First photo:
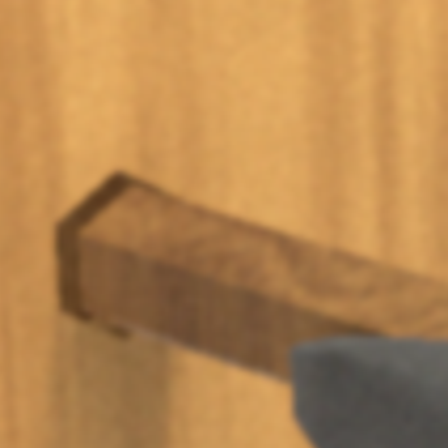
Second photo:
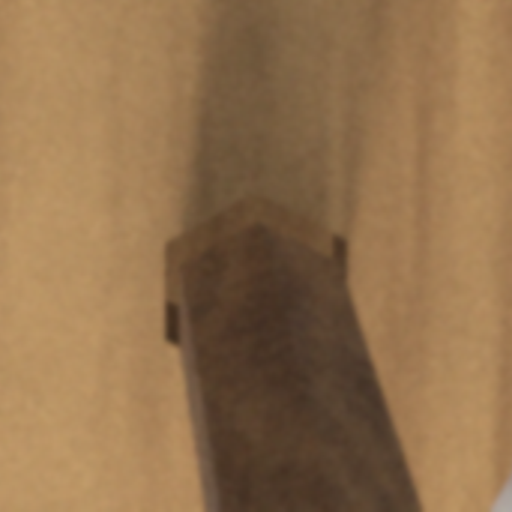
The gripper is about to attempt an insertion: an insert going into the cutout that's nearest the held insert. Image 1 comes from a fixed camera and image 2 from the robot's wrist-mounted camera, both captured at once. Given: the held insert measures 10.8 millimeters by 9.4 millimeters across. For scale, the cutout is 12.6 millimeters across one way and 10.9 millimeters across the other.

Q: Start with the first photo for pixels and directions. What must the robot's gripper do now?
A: It's lined up and straight, so guide it straight in.
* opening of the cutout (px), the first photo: (121, 255)
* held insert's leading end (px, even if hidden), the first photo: (131, 258)
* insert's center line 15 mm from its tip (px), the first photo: (246, 295)
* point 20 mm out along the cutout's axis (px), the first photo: (274, 305)
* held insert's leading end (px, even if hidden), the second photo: (257, 301)
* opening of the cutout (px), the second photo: (255, 290)
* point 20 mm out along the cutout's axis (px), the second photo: (300, 477)
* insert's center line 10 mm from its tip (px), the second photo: (279, 388)
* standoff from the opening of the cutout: 0.14 cm
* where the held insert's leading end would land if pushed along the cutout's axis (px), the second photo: (255, 290)
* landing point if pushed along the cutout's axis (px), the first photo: (121, 255)
